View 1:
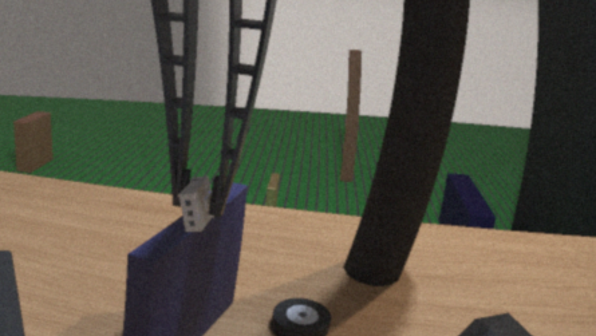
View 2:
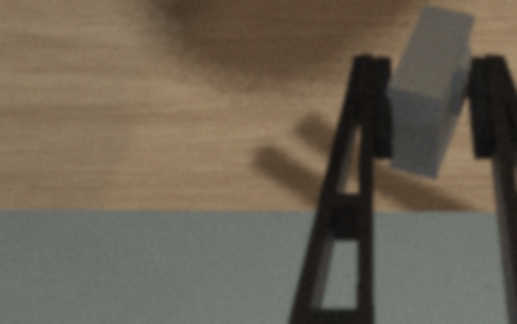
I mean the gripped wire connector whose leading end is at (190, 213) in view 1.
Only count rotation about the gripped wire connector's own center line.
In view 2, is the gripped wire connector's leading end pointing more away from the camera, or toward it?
Away
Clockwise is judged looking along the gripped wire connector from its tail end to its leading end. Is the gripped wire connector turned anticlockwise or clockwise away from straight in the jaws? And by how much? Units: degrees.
19° clockwise
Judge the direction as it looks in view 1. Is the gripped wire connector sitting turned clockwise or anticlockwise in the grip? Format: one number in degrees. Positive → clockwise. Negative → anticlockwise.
-19
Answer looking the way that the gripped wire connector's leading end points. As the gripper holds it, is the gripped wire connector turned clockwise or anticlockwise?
Clockwise
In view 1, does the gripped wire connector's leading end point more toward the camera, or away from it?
Toward
